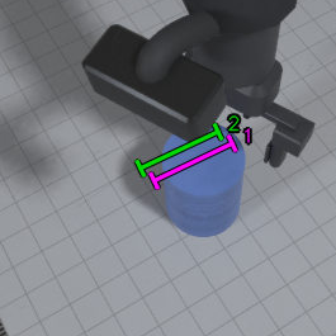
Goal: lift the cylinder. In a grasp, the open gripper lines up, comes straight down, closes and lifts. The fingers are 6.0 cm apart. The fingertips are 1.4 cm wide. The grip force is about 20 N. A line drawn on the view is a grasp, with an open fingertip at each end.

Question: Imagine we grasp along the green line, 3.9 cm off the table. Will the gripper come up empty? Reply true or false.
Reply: true
